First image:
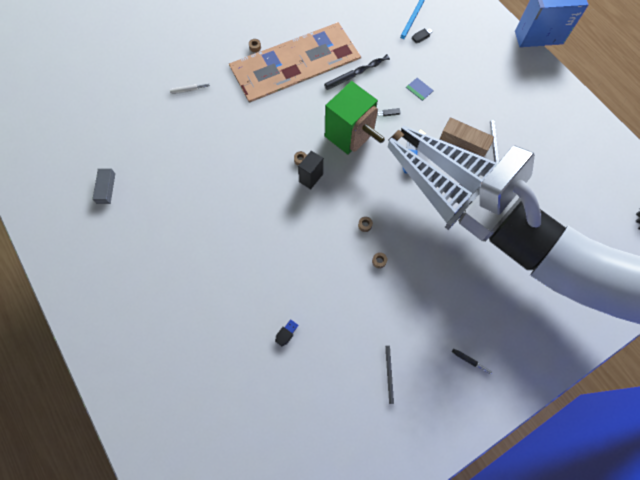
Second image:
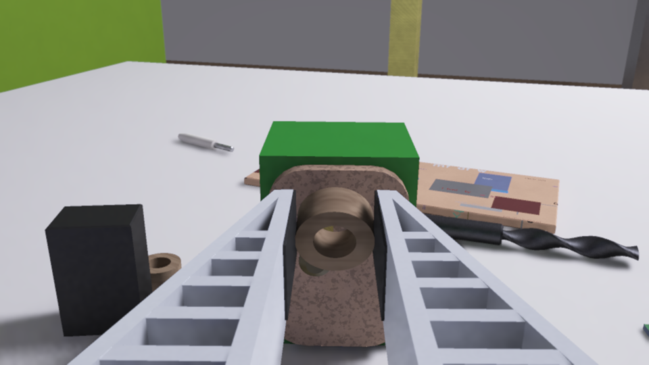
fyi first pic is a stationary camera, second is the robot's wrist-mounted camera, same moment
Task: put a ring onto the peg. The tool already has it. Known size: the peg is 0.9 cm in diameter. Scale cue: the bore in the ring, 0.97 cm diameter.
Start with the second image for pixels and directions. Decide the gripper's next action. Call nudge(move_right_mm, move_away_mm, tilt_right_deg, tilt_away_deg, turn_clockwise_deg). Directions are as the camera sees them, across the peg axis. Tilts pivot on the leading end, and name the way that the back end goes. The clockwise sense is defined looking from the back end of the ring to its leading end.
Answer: nudge(-4.4, 17.6, 0, -16, 0)
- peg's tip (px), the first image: [383, 141]
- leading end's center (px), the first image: [393, 134]
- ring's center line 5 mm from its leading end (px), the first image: [396, 137]
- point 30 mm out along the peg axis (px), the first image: [402, 155]
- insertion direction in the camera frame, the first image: [-0.74, -0.63, 0.24]
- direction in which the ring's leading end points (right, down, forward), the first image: [-0.70, -0.71, -0.03]
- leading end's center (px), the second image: [335, 216]
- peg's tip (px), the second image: [315, 265]
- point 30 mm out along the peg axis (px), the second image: [310, 334]
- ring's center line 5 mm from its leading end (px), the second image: [335, 230]
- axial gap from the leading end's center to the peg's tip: 8 mm
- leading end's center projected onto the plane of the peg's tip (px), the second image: [335, 203]
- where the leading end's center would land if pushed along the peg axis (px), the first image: [388, 130]
